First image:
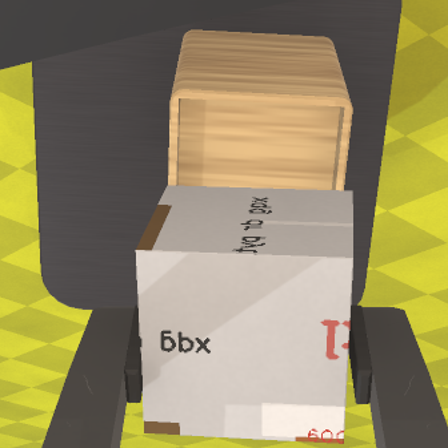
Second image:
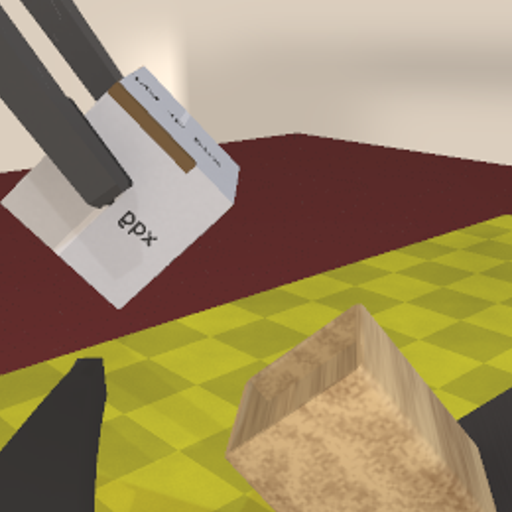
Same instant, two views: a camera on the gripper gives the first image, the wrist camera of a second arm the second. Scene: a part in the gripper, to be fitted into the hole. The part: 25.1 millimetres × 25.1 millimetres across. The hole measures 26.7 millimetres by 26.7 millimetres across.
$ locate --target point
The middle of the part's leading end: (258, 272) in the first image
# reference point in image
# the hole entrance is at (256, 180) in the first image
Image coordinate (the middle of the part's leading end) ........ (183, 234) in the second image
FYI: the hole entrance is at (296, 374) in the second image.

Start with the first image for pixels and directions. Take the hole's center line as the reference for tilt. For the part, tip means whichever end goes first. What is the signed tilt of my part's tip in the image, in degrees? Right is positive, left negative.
5°
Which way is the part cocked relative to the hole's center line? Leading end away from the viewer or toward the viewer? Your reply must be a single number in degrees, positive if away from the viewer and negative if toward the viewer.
3
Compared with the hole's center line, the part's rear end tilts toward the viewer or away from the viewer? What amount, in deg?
toward, 3 deg
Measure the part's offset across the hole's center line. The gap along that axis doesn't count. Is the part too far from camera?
Yes
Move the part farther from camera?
No
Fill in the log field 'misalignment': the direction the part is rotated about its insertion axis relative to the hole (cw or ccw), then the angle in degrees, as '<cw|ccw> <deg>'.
ccw 3
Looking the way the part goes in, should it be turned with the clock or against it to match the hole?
With it
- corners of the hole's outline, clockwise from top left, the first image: (178, 98), (344, 106), (328, 255), (174, 247)
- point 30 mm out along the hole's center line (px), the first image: (258, 258)
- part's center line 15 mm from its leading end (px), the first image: (249, 319)
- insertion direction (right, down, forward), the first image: [0.01, -0.49, 0.87]
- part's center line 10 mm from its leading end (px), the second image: (139, 191)
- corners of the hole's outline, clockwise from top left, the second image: (249, 380), (355, 306), (356, 367), (228, 452)
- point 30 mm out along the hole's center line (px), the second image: (186, 247)
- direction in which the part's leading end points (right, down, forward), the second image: [0.67, 0.67, 0.32]
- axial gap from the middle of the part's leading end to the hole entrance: 32.0 mm
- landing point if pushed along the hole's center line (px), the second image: (301, 371)
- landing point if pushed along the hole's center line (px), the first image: (256, 186)
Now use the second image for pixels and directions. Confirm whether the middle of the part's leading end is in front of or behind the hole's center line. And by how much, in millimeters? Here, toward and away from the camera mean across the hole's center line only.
in front, 0.4 mm
